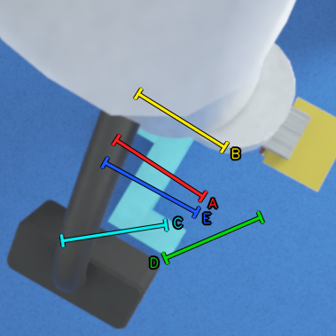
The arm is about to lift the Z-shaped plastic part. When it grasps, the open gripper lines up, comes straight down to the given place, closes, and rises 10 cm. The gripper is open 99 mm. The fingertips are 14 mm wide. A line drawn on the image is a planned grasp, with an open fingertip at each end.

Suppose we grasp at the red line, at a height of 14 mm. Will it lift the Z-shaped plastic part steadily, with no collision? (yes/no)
yes
